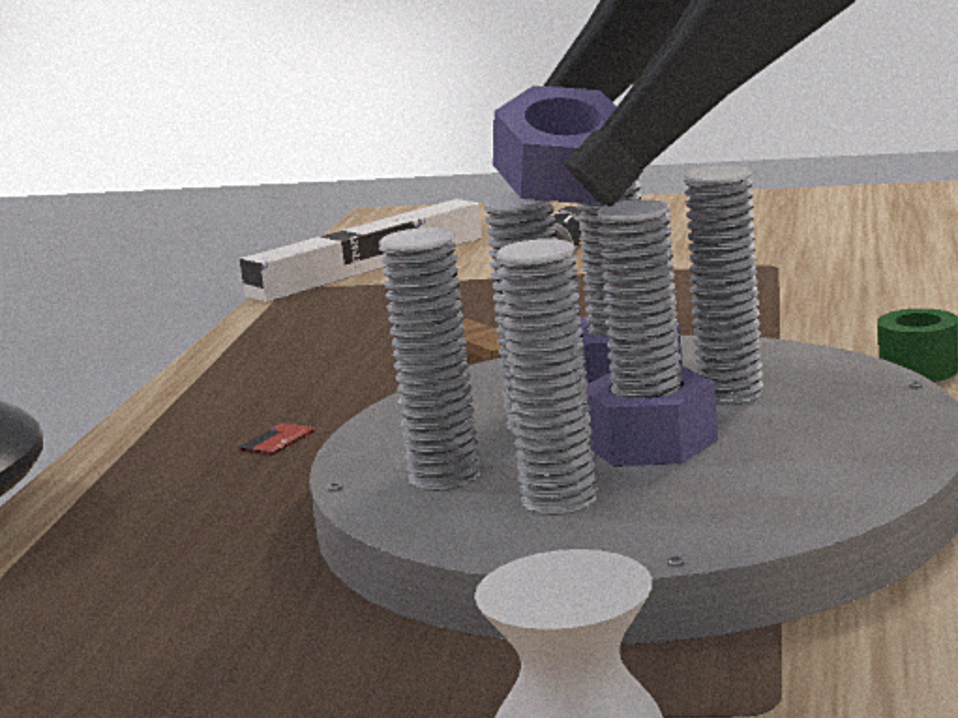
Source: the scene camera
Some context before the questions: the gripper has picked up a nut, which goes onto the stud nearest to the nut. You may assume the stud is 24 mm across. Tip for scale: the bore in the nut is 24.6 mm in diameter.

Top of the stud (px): [518, 198]
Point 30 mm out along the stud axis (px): [509, 108]
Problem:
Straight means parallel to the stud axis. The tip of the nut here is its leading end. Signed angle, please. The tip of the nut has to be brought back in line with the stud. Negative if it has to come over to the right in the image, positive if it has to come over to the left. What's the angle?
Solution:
-7°
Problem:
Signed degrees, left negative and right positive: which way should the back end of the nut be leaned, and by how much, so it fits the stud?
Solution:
-7°
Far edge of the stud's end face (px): [518, 191]
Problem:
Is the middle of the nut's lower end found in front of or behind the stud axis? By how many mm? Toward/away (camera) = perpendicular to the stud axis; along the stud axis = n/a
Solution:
Can't tell exactly from this view: somewhere between 15.0 mm in front and 3.0 mm in front. A closer look or another angle would help.
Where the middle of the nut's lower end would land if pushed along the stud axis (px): [562, 197]
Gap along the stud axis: 8.9 mm
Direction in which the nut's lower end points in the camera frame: [-0.06, 0.79, 0.61]
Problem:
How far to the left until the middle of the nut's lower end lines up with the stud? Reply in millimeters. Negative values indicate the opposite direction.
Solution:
14.5
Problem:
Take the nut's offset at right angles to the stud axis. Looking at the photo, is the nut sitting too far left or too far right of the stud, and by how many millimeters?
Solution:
Too far right, 14.5 mm
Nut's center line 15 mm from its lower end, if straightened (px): [555, 125]
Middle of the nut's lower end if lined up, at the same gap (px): [515, 172]
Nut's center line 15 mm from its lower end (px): [562, 131]
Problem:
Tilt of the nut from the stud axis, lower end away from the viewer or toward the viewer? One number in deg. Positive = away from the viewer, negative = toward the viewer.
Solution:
19
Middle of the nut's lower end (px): [559, 171]
